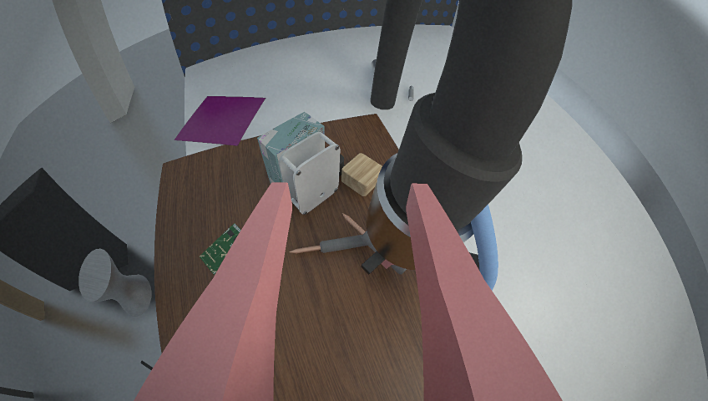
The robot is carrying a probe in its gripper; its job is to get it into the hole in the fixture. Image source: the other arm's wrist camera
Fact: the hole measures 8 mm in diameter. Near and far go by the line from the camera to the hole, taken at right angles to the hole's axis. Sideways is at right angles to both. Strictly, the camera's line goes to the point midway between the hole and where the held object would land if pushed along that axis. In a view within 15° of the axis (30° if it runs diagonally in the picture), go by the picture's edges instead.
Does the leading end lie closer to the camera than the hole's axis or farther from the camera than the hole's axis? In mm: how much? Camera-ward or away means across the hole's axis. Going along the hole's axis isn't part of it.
Unclear from this view: somewhere between 9.0 mm closer and 3.0 mm farther. A closer look or another angle would help.

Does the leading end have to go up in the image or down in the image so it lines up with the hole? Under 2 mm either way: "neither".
neither
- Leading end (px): (342, 213)
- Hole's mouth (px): (322, 194)
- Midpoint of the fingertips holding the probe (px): (389, 258)
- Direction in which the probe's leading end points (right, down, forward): [-0.70, -0.63, 0.34]
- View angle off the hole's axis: 64.1°
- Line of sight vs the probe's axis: 70.1°
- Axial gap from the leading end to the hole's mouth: 35.8 mm
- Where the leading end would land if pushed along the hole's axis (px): (322, 194)
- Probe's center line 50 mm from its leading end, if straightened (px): (373, 241)
